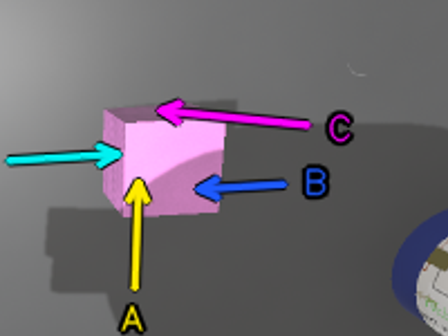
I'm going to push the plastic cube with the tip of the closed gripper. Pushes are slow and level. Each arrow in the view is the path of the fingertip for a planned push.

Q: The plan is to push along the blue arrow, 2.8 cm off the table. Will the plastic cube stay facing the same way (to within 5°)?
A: No
